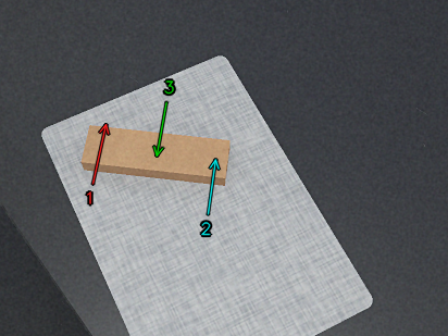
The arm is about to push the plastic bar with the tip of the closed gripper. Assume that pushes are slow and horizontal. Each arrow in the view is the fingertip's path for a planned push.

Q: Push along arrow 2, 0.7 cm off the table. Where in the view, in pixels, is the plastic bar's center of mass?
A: (156, 155)

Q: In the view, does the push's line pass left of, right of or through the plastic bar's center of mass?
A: Right of it

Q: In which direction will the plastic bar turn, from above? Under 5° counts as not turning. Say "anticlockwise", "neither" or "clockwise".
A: anticlockwise
